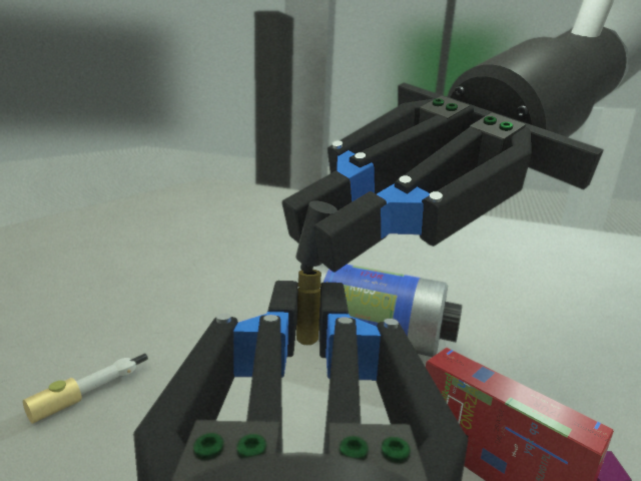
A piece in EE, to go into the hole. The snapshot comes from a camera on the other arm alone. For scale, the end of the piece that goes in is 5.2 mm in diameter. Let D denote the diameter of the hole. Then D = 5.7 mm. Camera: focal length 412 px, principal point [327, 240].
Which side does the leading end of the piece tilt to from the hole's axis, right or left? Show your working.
Leading end at [306, 269]
20 mm back along its center line: [318, 225]
If it were straight, that would be at [308, 220]
The difference has a component of 10.2 px right
At about 2.56 px/mm, that's 10.2 / 2.56 = 4.0 mm
Its rear end leans asin(4.0 / 20) = 12° that way, so its leading end points left
=> left
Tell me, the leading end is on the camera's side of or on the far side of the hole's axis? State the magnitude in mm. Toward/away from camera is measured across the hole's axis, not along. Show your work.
Leading end at [306, 269], hole at [309, 272]
Gap along the axis ≈ 1.2 mm
Pushed straight in, it lands at [306, 271]
Its miss has a component of 0.5 px away from the camera
Scale that way ≈ 0.77 px/mm
Offset = 0.5 / 0.77 = 0.6 mm
=> far side, 0.6 mm
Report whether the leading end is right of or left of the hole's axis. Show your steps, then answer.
Leading end at [306, 269], hole at [309, 272]
Gap along the axis ≈ 1.2 mm
Pushed straight in, it lands at [306, 271]
Its miss has a component of 3.7 px left
Scale that way ≈ 2.46 px/mm
Offset = 3.7 / 2.46 = 1.5 mm
=> left
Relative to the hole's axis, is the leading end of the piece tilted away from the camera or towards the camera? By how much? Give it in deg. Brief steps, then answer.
If it were straight, the piece would be seen about 72° from end-on
It's seen about 60° from end-on
Its rear end leans 72 - 60 = 12° towards the camera, so its leading end points away from the camera
=> away, 12 degrees
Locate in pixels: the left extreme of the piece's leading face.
[300, 267]
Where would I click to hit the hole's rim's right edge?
[316, 272]
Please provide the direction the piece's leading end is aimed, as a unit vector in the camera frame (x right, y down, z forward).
[-0.25, 0.87, 0.43]
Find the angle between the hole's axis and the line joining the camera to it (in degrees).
72 degrees
